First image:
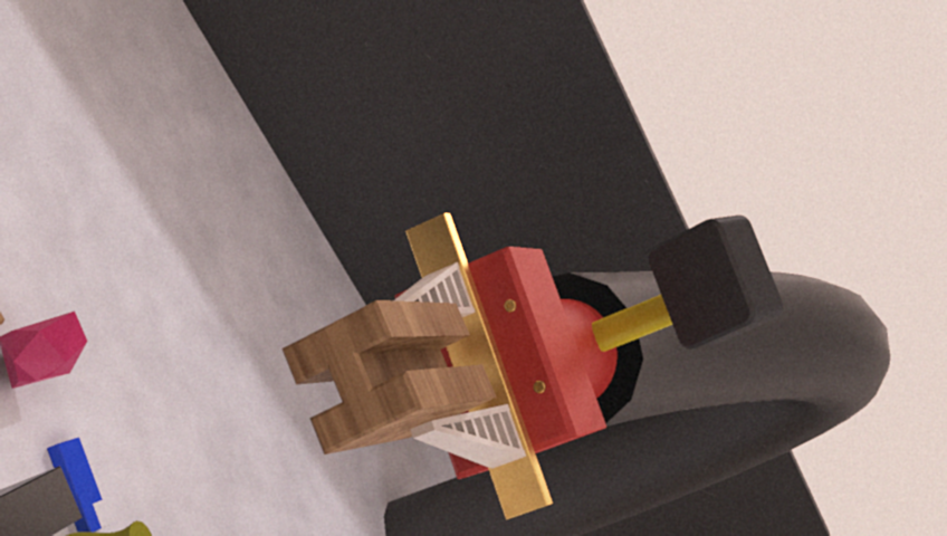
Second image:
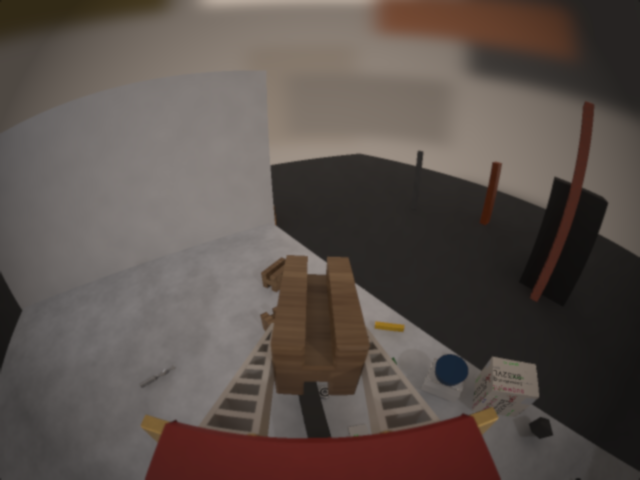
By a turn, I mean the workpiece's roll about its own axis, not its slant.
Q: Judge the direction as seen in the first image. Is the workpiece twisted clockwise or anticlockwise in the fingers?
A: anticlockwise
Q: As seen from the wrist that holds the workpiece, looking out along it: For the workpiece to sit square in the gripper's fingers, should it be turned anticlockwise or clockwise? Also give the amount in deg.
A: 4.0 deg anticlockwise
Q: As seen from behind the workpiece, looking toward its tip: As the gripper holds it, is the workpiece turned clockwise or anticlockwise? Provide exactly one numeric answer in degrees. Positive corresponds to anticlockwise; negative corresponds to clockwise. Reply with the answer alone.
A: -4.0
